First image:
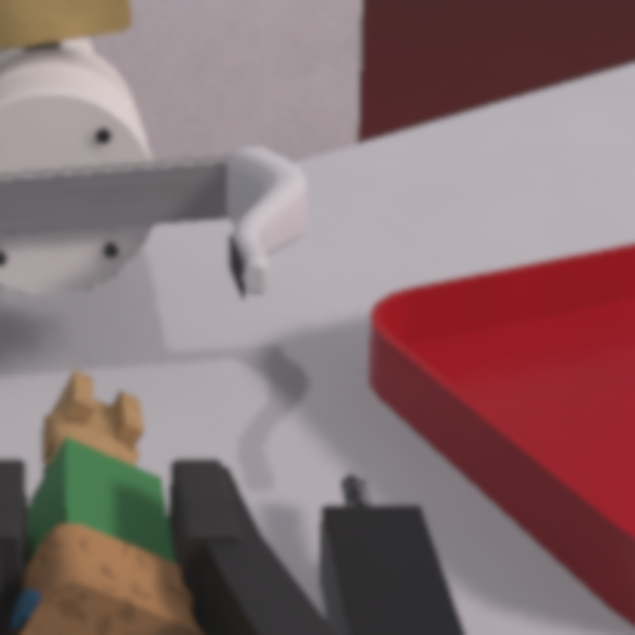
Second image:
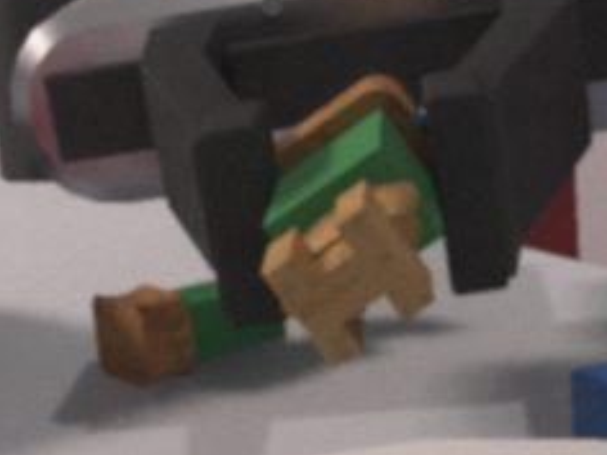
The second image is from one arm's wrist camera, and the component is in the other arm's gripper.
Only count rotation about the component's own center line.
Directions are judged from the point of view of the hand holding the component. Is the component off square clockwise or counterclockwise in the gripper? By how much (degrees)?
Clockwise, 26°
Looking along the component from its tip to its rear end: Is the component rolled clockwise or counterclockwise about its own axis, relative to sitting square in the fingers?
Counterclockwise
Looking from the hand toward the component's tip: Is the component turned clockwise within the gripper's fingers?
Yes
